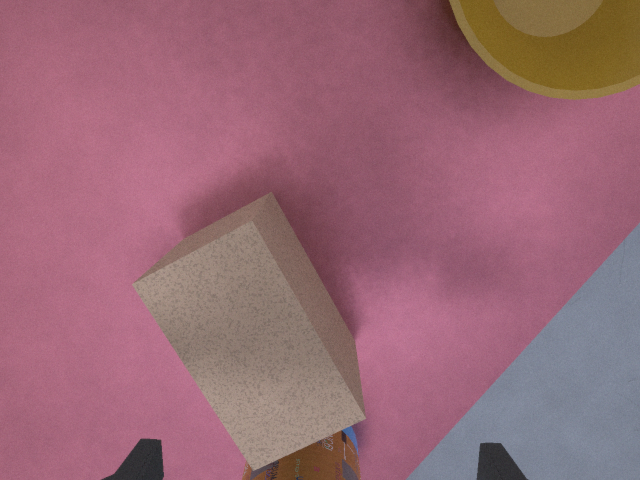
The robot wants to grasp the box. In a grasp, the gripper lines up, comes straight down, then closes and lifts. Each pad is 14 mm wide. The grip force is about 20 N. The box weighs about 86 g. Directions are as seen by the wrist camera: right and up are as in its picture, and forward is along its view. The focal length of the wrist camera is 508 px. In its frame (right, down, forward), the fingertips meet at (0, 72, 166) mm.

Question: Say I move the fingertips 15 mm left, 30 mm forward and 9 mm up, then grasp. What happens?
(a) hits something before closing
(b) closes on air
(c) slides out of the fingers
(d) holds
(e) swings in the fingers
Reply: b
